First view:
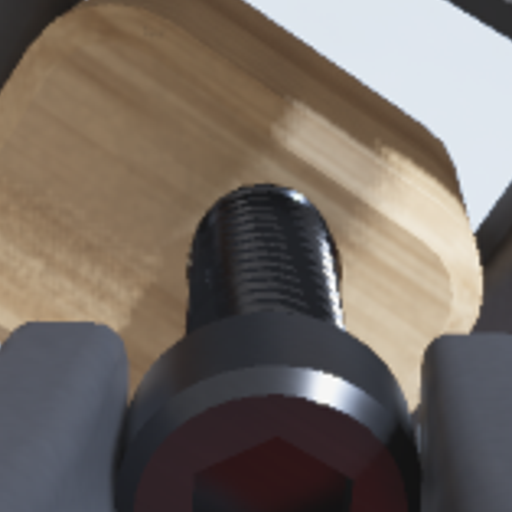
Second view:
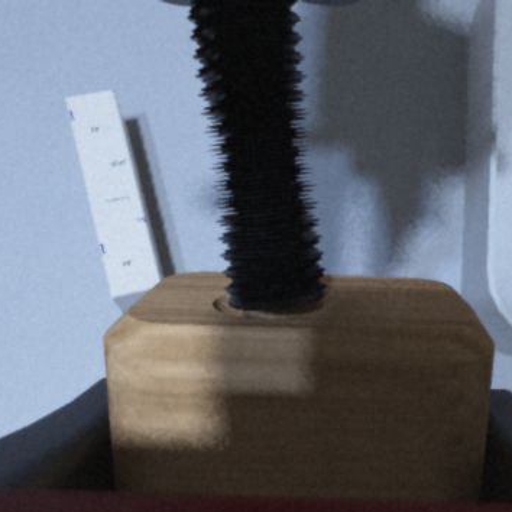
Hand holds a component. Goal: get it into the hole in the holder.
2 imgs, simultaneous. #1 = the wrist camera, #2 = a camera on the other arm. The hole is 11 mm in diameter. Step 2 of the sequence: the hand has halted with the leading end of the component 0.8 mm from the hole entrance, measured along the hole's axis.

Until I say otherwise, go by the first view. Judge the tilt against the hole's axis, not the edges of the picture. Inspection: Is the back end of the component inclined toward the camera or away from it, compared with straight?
The back end is inclined 5.5° away from the camera.
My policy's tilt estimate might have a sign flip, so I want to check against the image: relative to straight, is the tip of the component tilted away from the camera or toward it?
The tip is tilted toward the camera.
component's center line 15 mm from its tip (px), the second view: [258, 139]
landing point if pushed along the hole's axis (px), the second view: [277, 307]
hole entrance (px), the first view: [264, 272]
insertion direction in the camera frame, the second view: [-0.03, 0.95, 0.31]
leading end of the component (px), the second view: [277, 300]
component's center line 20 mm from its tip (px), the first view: [267, 378]
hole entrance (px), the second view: [268, 303]
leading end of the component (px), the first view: [263, 248]
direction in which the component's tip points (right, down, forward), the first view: [-0.07, -0.39, 0.92]
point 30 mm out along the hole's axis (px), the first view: [229, 435]
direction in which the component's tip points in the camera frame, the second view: [0.09, 0.96, 0.26]
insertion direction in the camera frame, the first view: [0.00, -0.28, 0.96]
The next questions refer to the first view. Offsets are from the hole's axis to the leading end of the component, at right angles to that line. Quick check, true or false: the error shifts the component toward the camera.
True
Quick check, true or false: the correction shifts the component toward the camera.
False
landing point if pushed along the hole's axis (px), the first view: [264, 245]
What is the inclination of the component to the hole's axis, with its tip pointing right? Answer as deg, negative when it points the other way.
-5.3
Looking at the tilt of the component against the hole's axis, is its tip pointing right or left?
left
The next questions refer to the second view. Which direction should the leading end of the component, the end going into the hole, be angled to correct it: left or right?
left
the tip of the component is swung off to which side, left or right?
right
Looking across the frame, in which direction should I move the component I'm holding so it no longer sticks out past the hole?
To the left.
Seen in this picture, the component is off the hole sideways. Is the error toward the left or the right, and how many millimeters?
Toward the right, 1 mm
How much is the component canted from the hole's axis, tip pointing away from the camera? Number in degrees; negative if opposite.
-3.8
